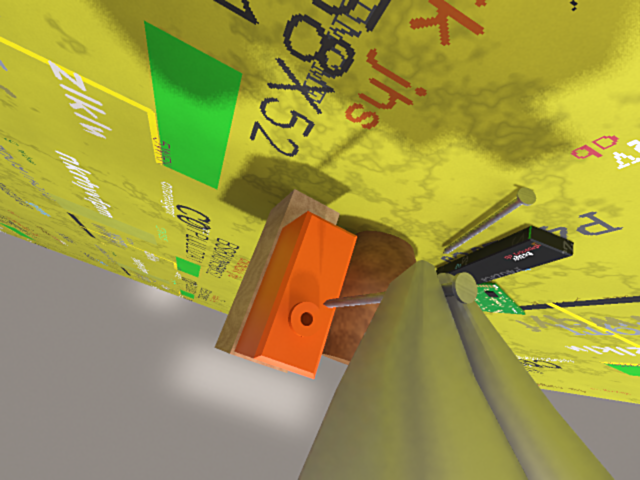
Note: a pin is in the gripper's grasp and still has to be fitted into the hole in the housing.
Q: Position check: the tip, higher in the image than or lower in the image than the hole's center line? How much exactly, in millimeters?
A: 5.4 mm higher
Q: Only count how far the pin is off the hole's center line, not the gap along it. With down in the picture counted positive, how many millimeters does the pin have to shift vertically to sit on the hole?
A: 5.4 mm
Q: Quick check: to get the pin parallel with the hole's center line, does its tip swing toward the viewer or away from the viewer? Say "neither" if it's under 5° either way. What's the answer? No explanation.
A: neither
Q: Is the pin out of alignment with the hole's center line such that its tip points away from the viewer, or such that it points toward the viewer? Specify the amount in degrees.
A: 1° toward
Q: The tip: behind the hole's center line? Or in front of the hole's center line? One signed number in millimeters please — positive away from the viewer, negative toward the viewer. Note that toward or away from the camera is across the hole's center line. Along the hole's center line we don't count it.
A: 7.4
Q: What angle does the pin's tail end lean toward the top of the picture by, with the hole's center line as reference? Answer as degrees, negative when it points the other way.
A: 1
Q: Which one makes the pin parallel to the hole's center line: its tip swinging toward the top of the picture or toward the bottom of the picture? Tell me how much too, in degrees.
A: 1° up
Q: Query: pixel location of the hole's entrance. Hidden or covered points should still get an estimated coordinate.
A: [306, 318]
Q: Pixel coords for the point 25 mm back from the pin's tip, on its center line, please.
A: [357, 300]
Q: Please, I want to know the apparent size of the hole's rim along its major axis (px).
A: 14
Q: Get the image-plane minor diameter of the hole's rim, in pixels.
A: 13
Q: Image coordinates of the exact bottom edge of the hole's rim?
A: [307, 326]
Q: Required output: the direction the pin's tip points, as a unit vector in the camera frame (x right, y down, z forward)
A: [-0.46, 0.21, 0.86]
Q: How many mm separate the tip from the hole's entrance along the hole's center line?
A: 0.2 mm
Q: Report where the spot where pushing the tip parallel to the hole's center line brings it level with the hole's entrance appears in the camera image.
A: [323, 304]
